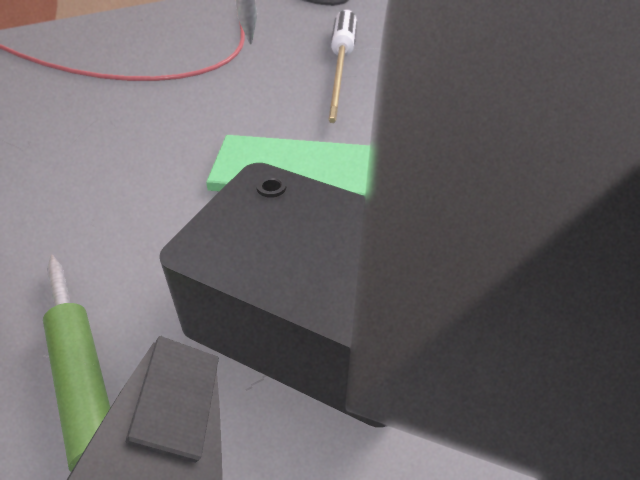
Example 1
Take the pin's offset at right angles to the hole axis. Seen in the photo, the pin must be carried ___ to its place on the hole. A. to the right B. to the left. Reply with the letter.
A
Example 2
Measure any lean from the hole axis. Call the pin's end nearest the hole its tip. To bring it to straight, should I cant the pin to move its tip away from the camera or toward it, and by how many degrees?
Tip toward the camera, 7°
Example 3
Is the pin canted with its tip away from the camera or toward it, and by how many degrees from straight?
Tip away from the camera, 7°
